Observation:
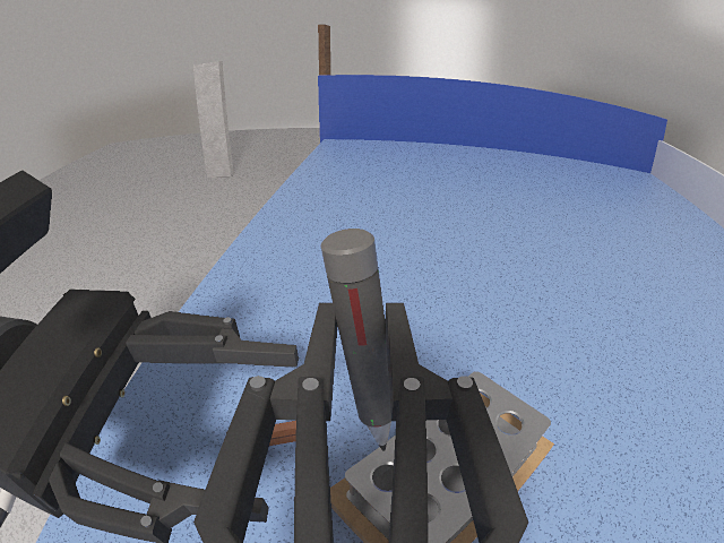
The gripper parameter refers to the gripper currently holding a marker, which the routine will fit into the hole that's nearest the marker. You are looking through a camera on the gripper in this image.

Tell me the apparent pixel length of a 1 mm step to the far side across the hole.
1.5

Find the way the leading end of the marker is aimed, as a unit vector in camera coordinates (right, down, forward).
[0.13, 0.85, 0.51]

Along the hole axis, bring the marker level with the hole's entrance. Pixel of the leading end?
(381, 475)

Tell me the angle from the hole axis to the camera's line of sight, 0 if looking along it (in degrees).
26.3°

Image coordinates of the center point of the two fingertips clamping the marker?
(361, 313)

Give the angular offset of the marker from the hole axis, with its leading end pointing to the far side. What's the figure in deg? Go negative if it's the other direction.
-1.0

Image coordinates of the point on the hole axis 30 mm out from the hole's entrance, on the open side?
(390, 451)

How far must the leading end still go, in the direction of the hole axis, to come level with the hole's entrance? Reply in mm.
30.1 mm

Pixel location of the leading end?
(383, 449)

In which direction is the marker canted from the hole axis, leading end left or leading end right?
right

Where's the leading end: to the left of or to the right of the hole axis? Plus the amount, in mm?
left, 3.7 mm

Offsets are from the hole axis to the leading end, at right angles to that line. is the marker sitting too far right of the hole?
no

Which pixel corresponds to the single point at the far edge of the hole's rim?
(389, 463)

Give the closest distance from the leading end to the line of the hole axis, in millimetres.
3.7 mm
